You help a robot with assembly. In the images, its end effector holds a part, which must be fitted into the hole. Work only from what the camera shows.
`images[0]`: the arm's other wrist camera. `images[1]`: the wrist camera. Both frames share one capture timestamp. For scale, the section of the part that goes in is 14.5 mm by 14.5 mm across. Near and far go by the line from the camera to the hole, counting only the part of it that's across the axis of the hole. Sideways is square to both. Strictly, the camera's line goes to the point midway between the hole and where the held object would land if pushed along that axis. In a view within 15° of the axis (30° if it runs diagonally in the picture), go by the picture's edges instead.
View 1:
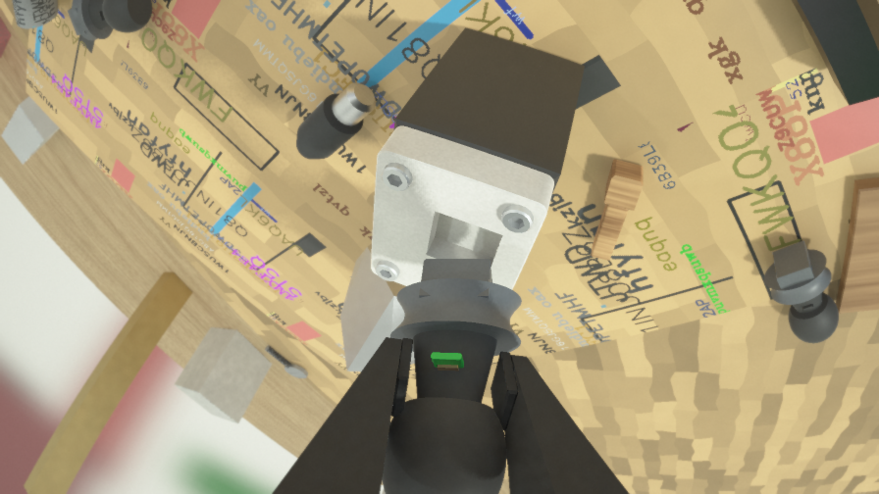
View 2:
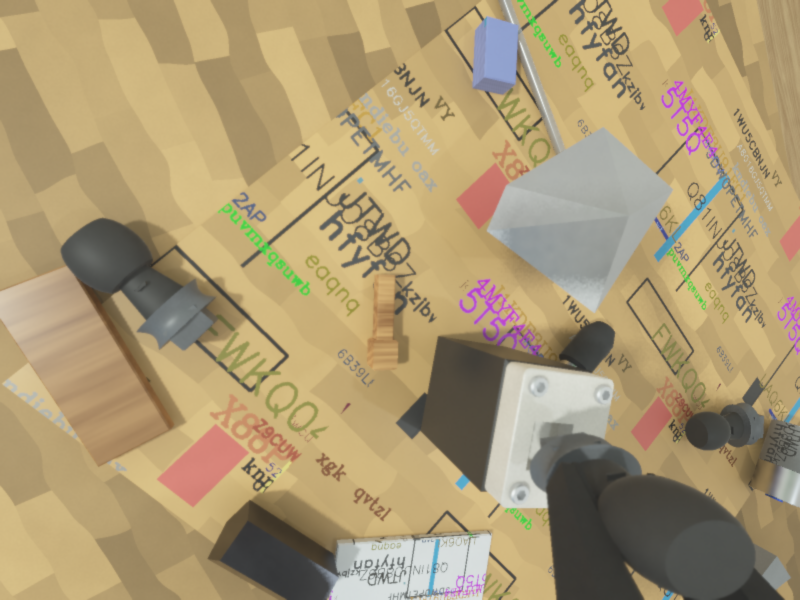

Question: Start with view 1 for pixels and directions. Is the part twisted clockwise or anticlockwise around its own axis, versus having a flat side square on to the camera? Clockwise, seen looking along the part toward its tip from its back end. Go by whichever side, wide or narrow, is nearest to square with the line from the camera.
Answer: Anticlockwise
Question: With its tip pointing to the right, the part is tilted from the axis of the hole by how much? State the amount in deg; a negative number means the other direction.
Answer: -14
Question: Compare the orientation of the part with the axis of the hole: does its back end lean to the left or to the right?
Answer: Right
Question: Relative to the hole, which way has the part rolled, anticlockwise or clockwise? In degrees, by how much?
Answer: Anticlockwise, 16 deg
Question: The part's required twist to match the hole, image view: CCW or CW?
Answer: CW
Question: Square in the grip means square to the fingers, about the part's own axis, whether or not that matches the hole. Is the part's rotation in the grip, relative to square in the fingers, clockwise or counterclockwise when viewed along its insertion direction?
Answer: Counterclockwise
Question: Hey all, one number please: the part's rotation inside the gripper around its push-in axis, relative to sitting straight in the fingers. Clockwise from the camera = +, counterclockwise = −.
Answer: -16°
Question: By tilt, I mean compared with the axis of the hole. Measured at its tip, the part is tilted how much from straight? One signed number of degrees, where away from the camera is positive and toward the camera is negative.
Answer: -3°
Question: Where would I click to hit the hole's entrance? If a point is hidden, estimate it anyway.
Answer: [462, 245]
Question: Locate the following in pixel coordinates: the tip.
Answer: [460, 276]
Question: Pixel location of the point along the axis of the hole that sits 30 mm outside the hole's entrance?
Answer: [418, 349]
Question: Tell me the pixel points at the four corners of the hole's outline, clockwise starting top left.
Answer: [434, 211], [503, 235], [487, 277], [426, 254]
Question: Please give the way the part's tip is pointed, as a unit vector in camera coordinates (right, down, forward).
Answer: [0.10, -0.80, 0.59]
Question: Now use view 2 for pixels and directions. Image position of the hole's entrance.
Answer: [550, 446]
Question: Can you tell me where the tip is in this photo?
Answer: [563, 457]
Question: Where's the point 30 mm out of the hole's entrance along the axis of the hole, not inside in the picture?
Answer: [628, 493]
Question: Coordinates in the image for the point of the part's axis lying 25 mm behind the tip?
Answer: [615, 493]
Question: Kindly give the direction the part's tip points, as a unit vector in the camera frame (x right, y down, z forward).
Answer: [-0.10, 0.05, 0.99]
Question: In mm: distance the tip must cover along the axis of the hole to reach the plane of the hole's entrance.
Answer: 8.6 mm
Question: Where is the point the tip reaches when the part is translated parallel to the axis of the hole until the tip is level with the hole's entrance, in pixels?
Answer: [544, 446]
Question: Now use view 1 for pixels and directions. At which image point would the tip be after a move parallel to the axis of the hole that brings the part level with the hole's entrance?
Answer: [471, 249]
